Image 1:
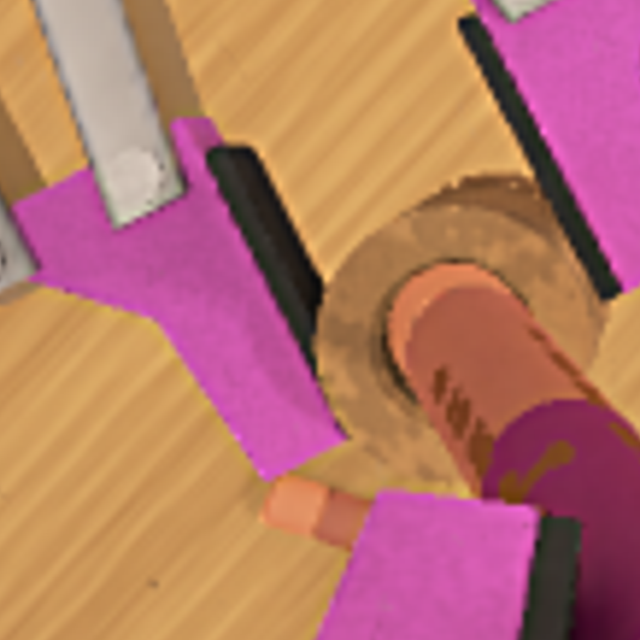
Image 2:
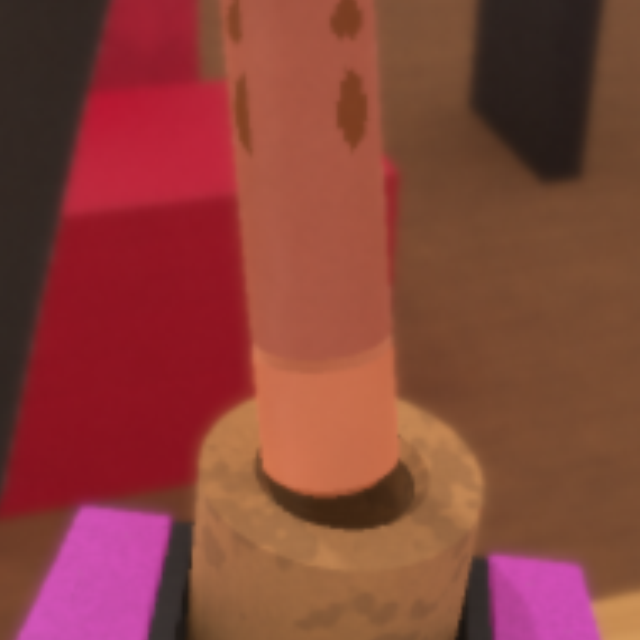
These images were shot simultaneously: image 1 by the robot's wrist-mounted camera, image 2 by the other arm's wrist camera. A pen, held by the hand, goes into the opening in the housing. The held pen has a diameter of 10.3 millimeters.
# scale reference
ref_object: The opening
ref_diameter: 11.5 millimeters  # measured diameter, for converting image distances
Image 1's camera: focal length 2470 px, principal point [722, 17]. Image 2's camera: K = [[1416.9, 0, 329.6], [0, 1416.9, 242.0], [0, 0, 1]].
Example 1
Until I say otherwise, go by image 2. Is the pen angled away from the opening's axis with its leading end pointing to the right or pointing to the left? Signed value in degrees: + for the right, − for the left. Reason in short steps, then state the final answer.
Leading end at [331, 468]
30 mm back along its center line: [302, 77]
If it were straight, that would be at [380, 105]
The difference has a component of 83.2 px to the left
At about 15.08 px/mm, that's 83.2 / 15.08 = 5.5 mm
Its back end leans asin(5.5 / 30) = 11° that way, so its leading end points to the right
Final answer: +11
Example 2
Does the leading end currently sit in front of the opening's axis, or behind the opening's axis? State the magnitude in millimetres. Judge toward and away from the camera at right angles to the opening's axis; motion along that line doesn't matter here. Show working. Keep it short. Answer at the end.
Leading end at [331, 468], opening at [342, 470]
Gap along the axis ≈ 1.2 mm
Pushed straight in, it lands at [330, 481]
Its miss has a component of 12.4 px toward the viewer
Scale that way ≈ 8.4 px/mm
Offset = 12.4 / 8.4 = 1.5 mm
Final answer: 1.5 mm in front
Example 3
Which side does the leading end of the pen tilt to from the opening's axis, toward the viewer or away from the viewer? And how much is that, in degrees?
10° toward
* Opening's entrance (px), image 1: [453, 344]
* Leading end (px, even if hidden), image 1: [452, 325]
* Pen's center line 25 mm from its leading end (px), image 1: [502, 394]
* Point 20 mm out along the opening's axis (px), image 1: [424, 382]
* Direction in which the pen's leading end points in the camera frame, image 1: [-0.24, -0.07, 0.97]
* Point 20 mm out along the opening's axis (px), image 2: [373, 244]
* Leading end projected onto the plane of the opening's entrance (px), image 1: [454, 323]
